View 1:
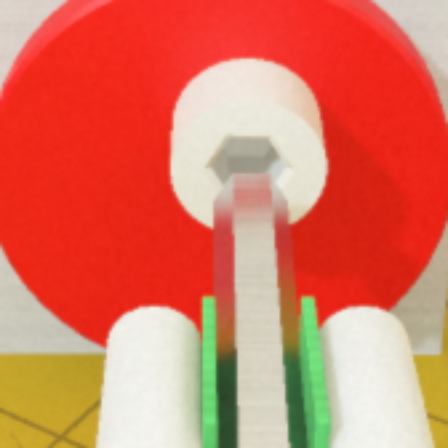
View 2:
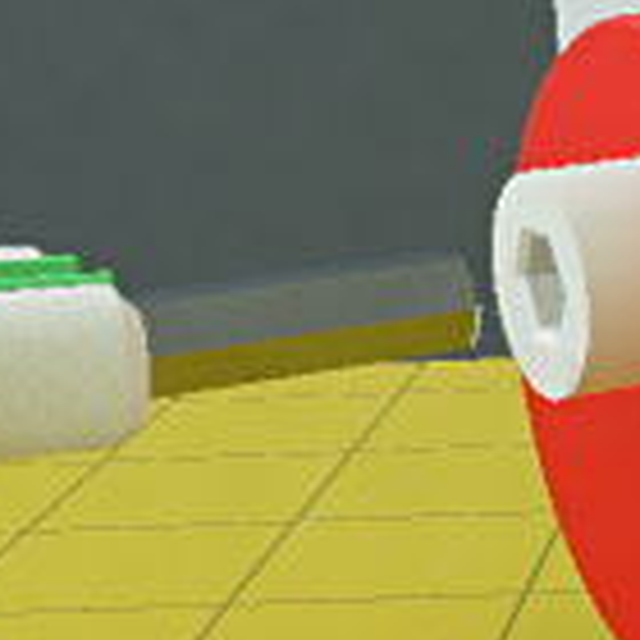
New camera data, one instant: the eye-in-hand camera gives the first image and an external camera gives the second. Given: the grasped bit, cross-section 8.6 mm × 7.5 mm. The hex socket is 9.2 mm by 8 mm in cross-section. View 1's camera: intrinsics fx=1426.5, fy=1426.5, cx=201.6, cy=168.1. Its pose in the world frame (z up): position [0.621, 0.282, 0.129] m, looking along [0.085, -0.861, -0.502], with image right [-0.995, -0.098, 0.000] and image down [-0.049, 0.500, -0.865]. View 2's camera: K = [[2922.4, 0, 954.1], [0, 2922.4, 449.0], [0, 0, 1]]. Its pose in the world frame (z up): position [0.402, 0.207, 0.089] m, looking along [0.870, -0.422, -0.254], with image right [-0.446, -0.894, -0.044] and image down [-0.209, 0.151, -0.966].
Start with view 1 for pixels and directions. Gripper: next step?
It's lined up and straight, so slide it straight in.
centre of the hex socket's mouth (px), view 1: [248, 170]
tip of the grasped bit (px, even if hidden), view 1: [250, 198]
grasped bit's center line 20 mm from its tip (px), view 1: [255, 298]
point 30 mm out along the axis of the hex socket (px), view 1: [254, 318]
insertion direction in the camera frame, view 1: [0.01, -0.50, 0.86]
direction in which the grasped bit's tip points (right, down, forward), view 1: [0.01, -0.50, 0.87]
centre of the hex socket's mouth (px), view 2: [539, 287]
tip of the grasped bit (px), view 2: [463, 298]
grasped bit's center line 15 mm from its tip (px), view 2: [286, 325]
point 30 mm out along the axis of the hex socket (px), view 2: [181, 341]
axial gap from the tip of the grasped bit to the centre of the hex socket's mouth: 7 mm
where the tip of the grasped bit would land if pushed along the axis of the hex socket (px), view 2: [539, 286]
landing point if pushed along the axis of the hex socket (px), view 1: [249, 169]
